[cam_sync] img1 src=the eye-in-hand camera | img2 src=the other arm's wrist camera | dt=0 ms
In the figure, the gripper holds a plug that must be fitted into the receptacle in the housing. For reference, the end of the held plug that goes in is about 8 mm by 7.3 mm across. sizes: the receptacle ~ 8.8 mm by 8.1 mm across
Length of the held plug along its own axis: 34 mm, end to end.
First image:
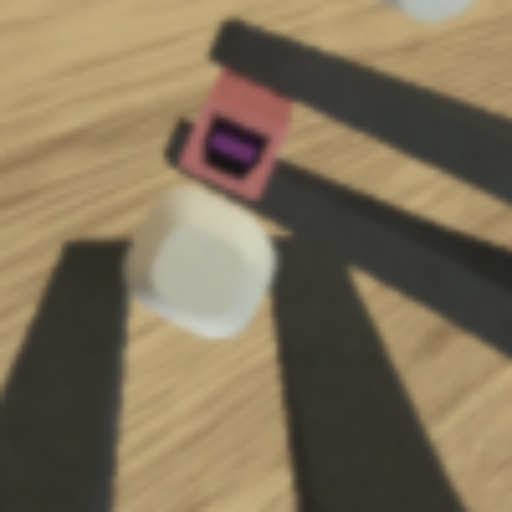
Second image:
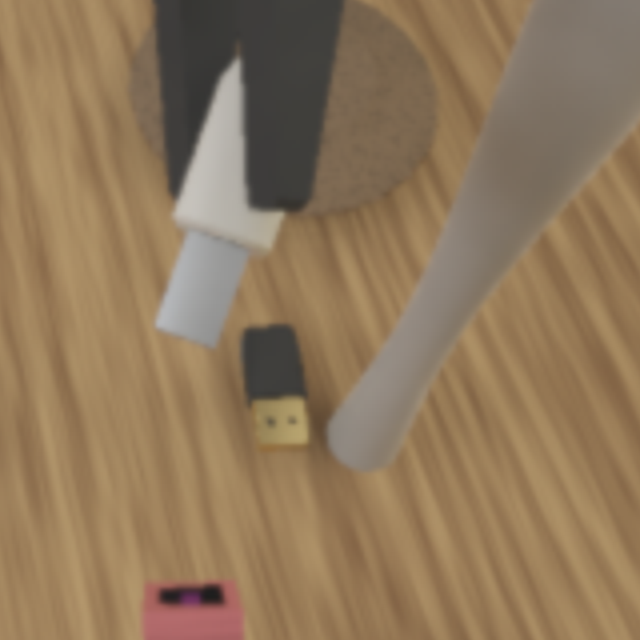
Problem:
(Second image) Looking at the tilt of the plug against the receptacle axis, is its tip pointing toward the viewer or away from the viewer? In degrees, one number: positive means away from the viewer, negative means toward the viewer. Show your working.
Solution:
If it were straight, the plug would be seen about 89° from end-on
It's seen about 89° from end-on
Its tail end leans 89 - 89 = 0°
Answer: 0
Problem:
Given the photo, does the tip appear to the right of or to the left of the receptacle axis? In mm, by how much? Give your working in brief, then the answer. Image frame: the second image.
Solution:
Tip at (184, 339), receptacle at (191, 595)
Gap along the axis ≈ 31.0 mm
Pushed straight in, it lands at (191, 595)
Its miss has a component of 0.0 px to the left
Scale that way ≈ 8.22 px/mm
Offset = 0.0 / 8.22 = 0.0 mm
Answer: 0.0 mm
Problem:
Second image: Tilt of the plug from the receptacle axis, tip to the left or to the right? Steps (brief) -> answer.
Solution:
Tip at (184, 339)
20 mm back along its center line: (243, 173)
If it were straight, that would be at (179, 162)
The difference has a component of 63.8 px to the right
At about 8.76 px/mm, that's 63.8 / 8.76 = 7.3 mm
Its tail end leans asin(7.3 / 20) = 21° that way, so its tip points to the left
Answer: left
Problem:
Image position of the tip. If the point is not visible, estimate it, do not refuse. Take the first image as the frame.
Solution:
(199, 239)
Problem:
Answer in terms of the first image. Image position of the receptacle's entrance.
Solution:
(232, 149)
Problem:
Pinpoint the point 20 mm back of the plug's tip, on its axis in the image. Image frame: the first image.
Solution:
(199, 256)
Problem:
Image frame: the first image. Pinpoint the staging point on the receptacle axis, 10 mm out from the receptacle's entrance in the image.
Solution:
(222, 174)
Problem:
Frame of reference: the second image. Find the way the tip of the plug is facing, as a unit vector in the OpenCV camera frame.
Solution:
[-0.34, 0.93, 0.13]
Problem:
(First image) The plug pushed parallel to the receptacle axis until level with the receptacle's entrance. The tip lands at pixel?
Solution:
(231, 149)
